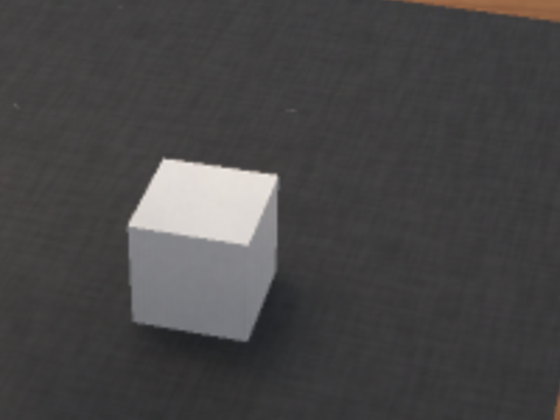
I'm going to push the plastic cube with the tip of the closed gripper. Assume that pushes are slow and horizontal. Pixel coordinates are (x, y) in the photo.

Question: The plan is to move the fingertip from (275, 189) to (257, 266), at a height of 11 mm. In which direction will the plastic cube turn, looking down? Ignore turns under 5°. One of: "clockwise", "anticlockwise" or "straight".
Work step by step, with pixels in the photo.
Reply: In the photo, it goes mostly down.
The center of mass is at (205, 249). Projected to the push's height, it's at (205, 271).
The push's line passes right of the center of mass.
Pushing down, right of the center of mass, turns it clockwise.
Answer: clockwise
